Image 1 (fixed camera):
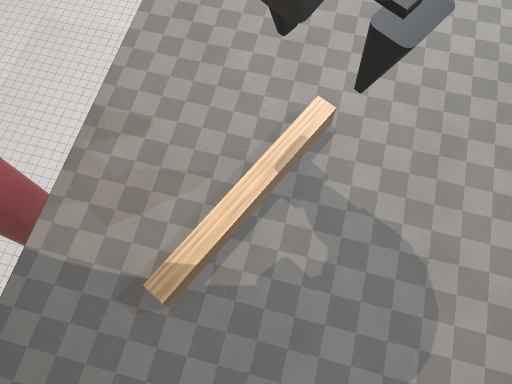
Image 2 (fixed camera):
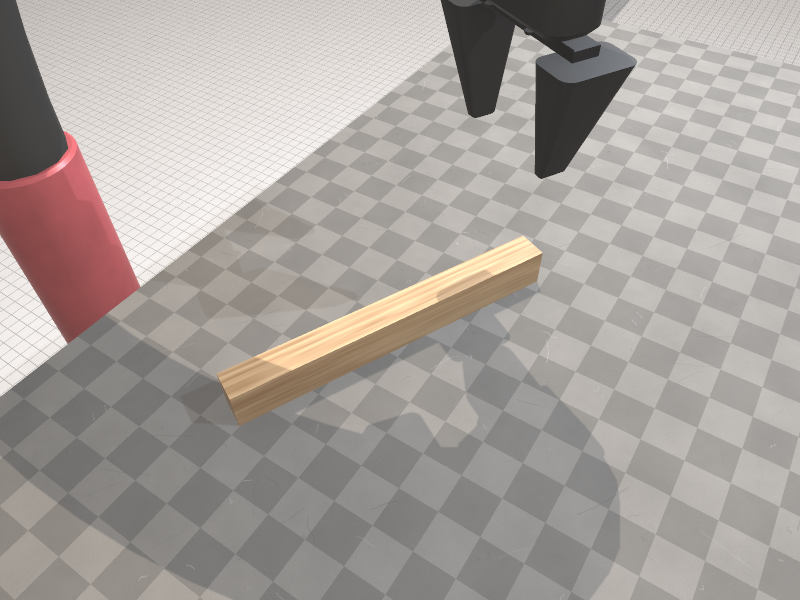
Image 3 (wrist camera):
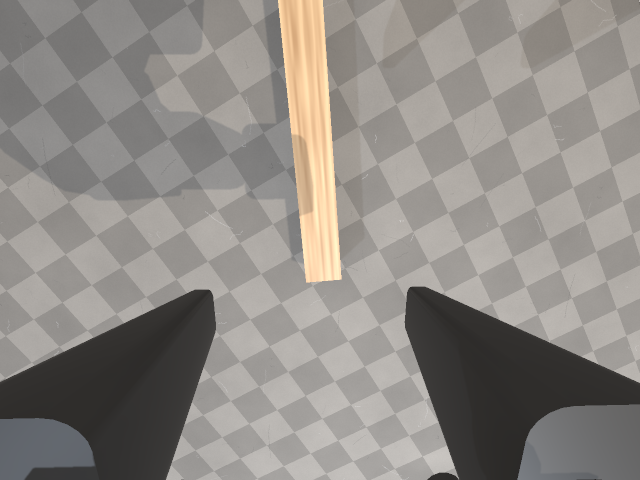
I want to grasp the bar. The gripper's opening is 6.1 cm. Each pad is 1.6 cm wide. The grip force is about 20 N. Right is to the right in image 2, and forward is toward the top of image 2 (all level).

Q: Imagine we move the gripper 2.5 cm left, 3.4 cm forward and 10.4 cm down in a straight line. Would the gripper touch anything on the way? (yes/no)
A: yes
